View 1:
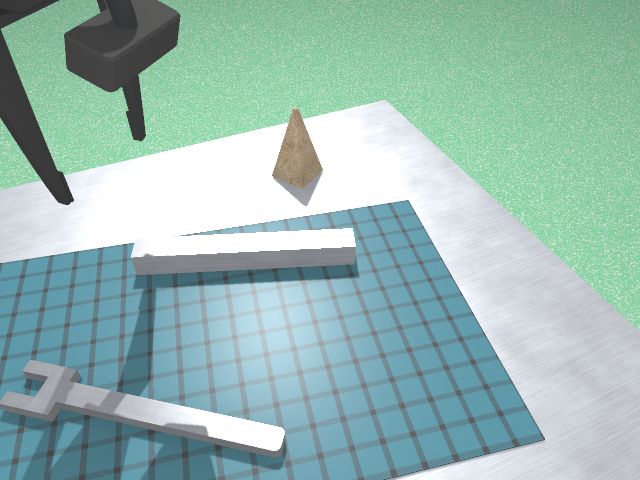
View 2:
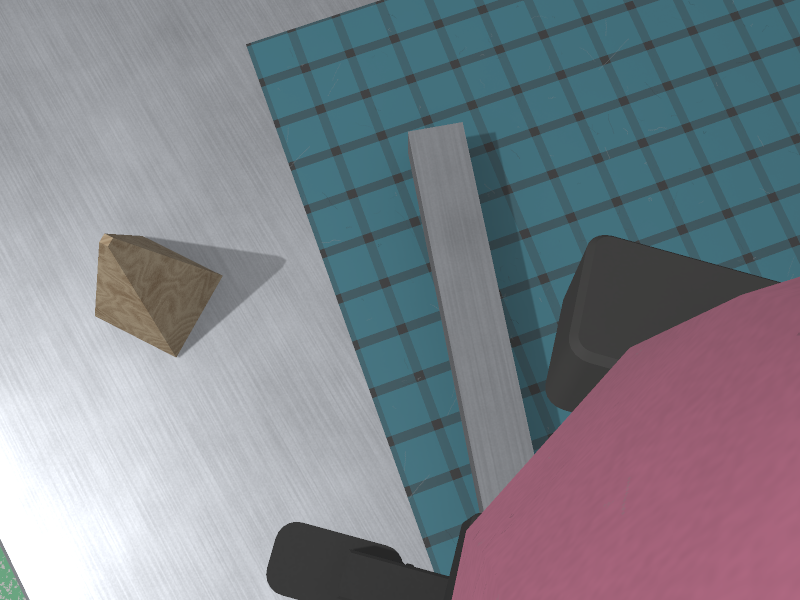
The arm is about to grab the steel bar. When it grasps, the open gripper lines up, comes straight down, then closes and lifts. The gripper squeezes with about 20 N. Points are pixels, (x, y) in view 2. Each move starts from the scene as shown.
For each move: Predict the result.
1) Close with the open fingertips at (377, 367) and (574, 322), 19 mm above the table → It's held firmly, and lifts cleanly.
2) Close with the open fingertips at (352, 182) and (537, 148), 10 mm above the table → It swings in the fingers, since they grip too far from its center of mass.
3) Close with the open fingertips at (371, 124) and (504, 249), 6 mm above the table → It swings in the fingers, since they grip too far from its center of mass.
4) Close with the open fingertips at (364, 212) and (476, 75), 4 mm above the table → It slips out as the fingers close.
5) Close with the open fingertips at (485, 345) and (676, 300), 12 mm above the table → A finger hits the steel bar on the way in.
